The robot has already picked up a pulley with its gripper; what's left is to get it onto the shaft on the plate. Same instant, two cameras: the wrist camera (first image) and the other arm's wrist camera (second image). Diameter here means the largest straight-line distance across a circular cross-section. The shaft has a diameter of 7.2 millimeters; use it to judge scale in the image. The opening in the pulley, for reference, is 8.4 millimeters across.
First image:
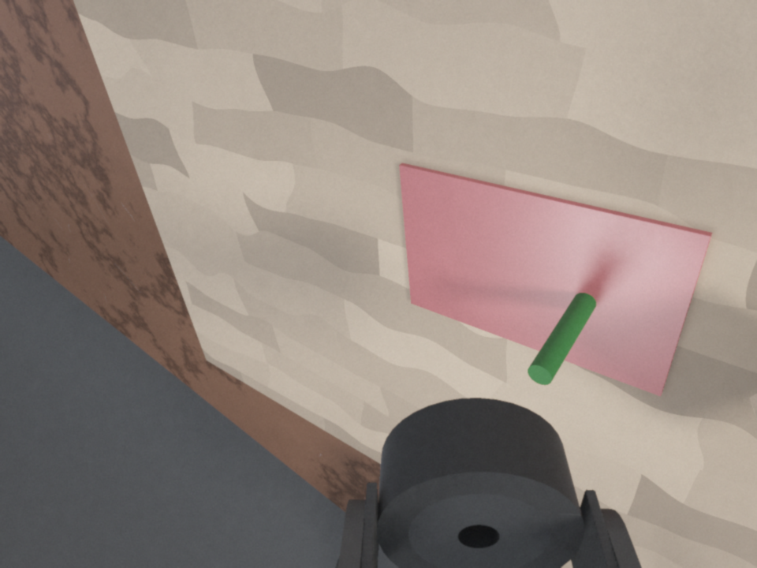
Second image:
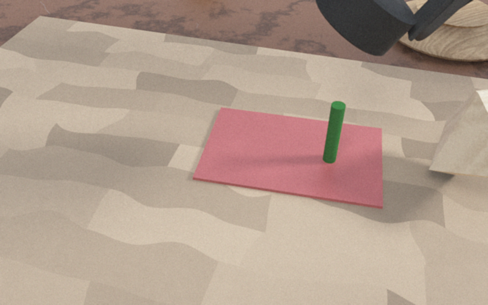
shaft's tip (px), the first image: [539, 375]
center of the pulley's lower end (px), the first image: [471, 458]
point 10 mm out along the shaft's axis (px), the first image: [524, 399]
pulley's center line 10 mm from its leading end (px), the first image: [474, 496]
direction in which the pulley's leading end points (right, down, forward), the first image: [0.06, -0.57, 0.82]
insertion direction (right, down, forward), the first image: [0.58, -0.55, 0.60]
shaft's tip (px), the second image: [338, 105]
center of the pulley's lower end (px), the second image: [349, 24]
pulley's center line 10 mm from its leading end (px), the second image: [365, 6]
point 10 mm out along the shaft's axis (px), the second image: [341, 88]
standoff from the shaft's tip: 38.8 mm
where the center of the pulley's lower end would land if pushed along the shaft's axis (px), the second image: [337, 95]
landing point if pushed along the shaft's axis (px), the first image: [539, 353]

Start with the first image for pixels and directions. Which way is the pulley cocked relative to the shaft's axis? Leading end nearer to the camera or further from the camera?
further

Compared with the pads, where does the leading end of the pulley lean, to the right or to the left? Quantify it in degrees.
0°

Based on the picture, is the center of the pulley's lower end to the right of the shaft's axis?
no

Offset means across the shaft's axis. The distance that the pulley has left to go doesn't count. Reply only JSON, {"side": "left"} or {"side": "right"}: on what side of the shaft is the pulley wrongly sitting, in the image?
{"side": "left"}

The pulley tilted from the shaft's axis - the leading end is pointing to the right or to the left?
left

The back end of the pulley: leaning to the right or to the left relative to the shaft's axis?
right

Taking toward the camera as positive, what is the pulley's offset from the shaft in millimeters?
7.8 mm

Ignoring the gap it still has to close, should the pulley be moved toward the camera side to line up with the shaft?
No
